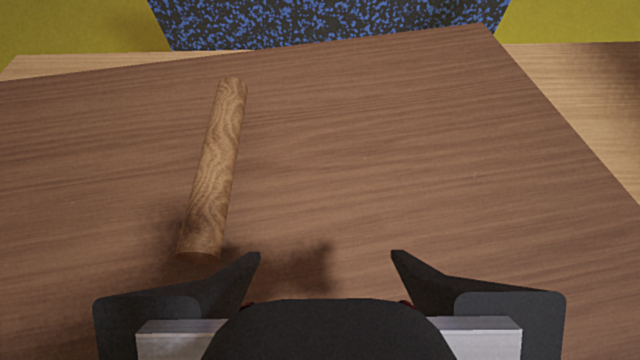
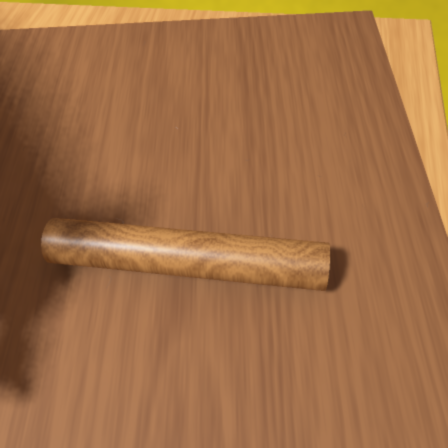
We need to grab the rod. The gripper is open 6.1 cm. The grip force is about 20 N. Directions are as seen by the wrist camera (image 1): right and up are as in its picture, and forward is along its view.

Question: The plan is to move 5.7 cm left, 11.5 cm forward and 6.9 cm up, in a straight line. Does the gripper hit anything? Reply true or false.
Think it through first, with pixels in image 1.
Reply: Path of the gripper's tip: (325, 254) to (258, 141)
Height above the table: 6.7 cm to 0.7 cm
After 10.3 cm, a finger hits the rod at (222, 166).
Answer: true
